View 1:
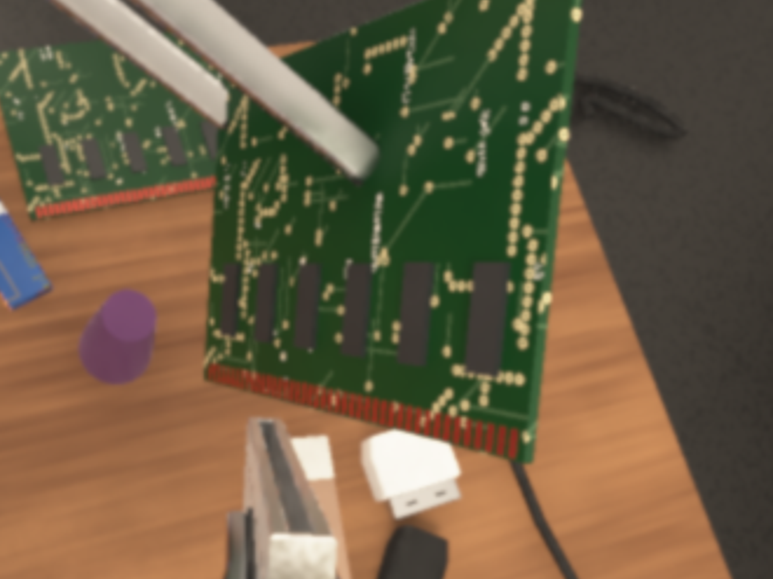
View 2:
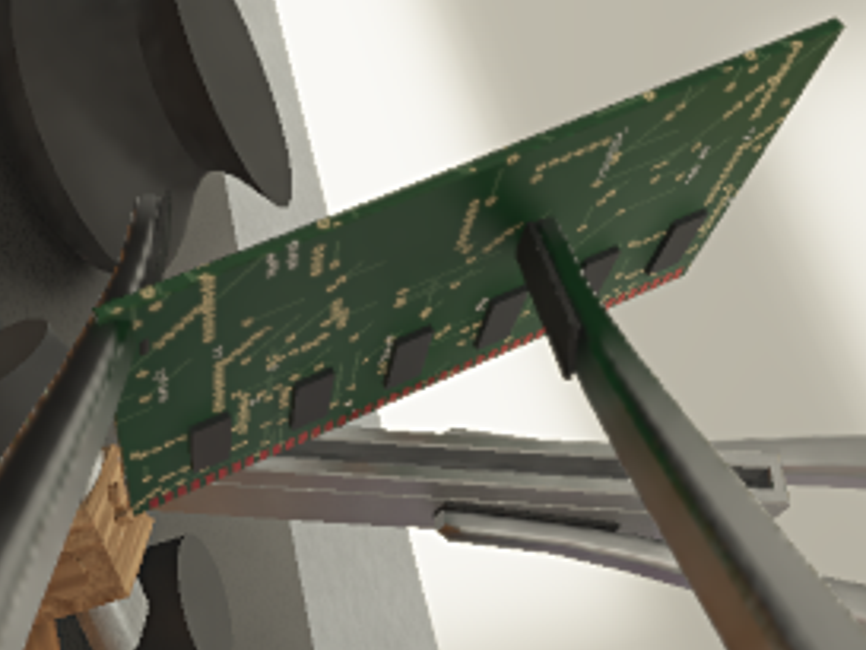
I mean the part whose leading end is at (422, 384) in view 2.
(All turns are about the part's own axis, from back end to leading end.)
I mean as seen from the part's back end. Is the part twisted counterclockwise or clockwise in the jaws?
counterclockwise
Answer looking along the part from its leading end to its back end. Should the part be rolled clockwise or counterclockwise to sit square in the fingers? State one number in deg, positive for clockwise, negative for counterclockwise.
-27
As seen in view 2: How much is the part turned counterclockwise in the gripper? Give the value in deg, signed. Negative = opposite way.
27
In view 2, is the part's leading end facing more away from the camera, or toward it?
away
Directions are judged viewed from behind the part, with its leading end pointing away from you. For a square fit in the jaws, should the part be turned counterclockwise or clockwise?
clockwise
